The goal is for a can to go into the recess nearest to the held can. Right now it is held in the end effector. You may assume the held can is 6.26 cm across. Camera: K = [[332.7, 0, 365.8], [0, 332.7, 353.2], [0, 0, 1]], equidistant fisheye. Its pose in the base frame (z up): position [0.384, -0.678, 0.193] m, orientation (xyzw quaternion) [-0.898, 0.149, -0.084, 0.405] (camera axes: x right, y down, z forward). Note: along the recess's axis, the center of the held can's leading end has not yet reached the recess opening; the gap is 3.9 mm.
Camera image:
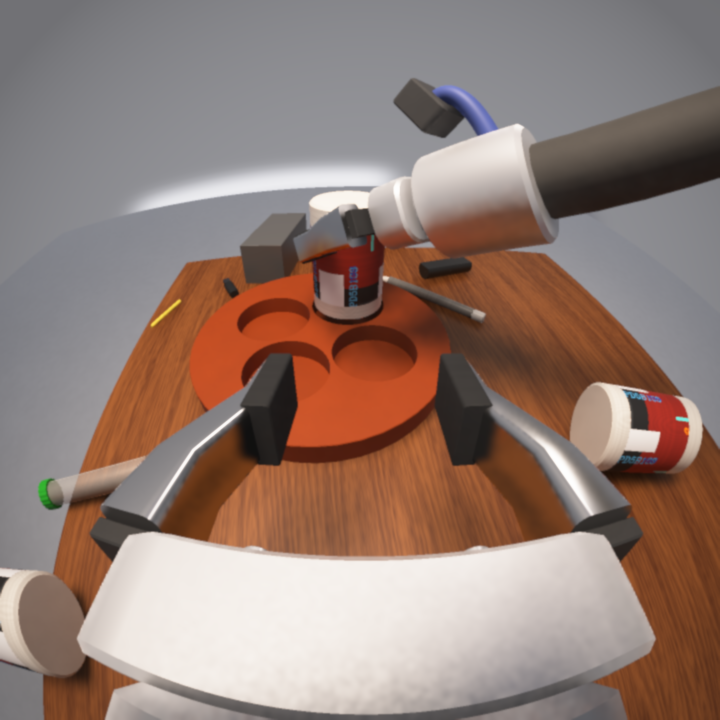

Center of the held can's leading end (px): (347, 301)
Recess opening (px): (347, 303)
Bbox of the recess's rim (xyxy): [312, 286, 383, 324]
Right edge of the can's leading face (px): (378, 301)
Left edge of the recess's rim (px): (312, 304)
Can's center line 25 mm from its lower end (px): (348, 278)
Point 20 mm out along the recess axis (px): (347, 285)
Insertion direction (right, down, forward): [-0.03, 0.75, 0.66]
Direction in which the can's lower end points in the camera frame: [-0.03, 0.75, 0.66]
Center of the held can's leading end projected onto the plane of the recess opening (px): (347, 305)

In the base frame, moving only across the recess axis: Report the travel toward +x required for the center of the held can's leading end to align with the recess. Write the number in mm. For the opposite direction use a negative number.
1

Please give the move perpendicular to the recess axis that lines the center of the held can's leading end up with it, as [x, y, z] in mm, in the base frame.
[0.7, 2.6, 0.0]

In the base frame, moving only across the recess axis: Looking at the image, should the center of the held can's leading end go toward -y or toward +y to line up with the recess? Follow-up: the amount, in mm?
3 mm +y

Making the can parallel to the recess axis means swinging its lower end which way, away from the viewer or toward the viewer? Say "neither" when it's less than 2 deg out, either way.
neither

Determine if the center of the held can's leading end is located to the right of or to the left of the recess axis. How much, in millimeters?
0 mm

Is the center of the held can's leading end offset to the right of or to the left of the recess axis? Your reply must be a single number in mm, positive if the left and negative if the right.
0

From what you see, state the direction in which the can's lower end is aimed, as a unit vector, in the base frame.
[0.00, 0.00, -1.00]

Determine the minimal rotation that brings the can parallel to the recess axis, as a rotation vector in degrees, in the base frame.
[0, 0, 0]
